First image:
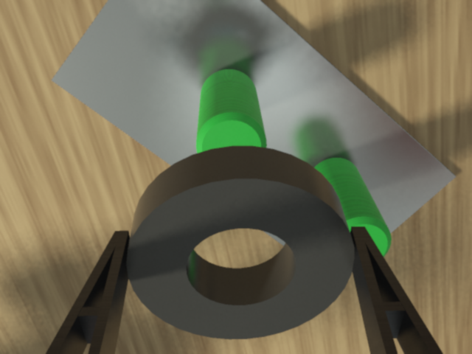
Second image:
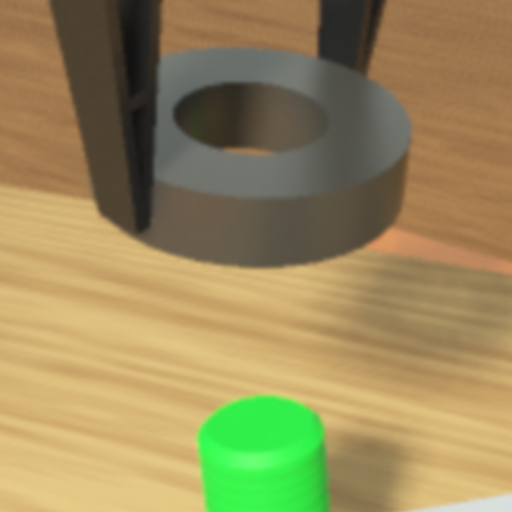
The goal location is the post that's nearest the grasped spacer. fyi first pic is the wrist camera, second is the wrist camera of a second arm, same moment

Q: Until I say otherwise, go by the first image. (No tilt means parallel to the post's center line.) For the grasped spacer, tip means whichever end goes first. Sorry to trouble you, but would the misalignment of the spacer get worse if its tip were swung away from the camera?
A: No
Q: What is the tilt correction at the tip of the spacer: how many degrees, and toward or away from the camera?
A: 9° away from the camera
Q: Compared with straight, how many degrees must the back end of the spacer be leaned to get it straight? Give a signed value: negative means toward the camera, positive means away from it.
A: -9°
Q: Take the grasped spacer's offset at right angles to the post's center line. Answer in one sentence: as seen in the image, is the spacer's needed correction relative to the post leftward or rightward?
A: Its needed correction is leftward.
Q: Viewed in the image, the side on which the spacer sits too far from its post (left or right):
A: Right
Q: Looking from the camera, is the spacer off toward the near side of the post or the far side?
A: Far side
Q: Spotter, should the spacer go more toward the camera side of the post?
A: Yes
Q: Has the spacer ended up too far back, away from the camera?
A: Yes
